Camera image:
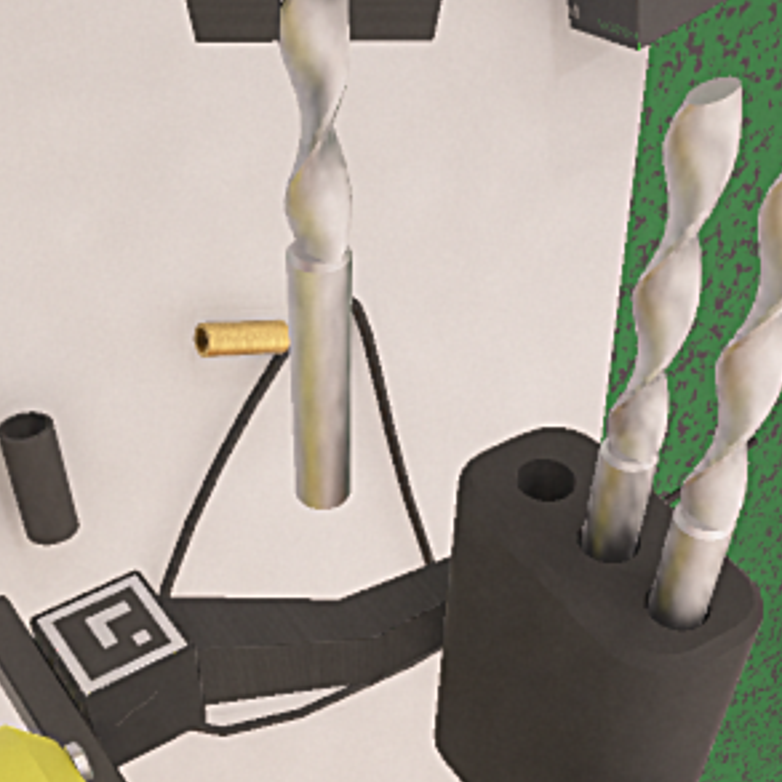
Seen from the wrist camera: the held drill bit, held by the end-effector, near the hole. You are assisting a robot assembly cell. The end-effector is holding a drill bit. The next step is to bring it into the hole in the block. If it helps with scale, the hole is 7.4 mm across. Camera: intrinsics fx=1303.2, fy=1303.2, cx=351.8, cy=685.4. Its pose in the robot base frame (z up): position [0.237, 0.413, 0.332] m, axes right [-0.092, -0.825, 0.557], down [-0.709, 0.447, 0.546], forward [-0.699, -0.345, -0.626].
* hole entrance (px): (545, 480)
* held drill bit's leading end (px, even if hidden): (323, 494)
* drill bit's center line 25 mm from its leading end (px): (319, 312)
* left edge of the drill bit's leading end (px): (301, 492)
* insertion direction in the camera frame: [0.00, 0.61, 0.80]
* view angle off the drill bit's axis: 46°
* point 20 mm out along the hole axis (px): (568, 346)
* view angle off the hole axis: 47°
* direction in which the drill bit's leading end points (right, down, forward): [0.00, 0.61, 0.80]
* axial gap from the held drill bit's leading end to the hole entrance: 4.8 mm
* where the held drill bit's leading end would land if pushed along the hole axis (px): (323, 523)
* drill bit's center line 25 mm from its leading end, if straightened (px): (319, 312)
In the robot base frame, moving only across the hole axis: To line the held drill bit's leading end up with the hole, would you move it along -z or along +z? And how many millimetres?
8.9 mm +z
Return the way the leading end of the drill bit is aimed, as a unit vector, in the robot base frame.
[-0.99, 0.00, -0.17]
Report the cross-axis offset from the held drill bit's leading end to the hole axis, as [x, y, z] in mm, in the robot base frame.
[-1.5, -26.4, 8.9]
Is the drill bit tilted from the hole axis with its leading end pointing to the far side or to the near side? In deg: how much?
0°
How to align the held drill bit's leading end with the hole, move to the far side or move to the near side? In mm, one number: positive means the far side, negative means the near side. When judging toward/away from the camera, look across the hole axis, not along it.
10.0
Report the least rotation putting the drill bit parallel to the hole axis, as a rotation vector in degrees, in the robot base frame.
[0, 0, 0]
